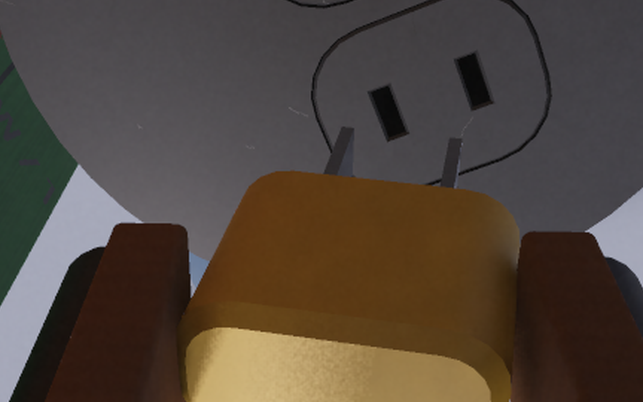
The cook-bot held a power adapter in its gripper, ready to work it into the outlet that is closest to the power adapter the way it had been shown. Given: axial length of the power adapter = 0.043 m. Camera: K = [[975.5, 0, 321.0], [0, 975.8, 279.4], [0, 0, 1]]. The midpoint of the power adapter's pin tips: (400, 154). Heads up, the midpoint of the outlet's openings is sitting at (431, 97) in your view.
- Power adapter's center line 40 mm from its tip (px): (340, 374)
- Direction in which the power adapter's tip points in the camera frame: [0.19, -0.58, 0.79]
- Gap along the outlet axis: 23.8 mm
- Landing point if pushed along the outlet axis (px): (390, 83)
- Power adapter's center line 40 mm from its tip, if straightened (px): (429, 352)
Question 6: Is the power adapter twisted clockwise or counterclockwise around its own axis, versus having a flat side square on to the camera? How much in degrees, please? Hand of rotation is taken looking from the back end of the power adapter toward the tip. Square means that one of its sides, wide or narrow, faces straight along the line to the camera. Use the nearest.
Counterclockwise, 10°
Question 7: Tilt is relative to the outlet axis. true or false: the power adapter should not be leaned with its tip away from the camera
false
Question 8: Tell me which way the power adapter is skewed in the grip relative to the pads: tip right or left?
Right
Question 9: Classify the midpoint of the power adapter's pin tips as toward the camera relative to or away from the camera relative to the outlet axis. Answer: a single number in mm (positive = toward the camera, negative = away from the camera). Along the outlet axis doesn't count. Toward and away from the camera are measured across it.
3.2
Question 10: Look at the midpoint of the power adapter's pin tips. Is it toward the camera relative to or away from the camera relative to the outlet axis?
Toward
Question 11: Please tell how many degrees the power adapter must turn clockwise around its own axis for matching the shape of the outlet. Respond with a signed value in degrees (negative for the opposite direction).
-23
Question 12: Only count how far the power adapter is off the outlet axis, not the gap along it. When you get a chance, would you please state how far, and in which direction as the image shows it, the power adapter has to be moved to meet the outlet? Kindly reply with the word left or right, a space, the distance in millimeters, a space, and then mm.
right 5.3 mm
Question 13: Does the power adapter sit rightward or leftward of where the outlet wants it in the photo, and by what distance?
Leftward, 5.3 mm
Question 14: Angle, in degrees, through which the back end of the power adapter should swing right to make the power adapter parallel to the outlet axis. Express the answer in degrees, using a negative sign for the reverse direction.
11
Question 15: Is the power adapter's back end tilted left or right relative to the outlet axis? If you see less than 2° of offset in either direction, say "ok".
Left
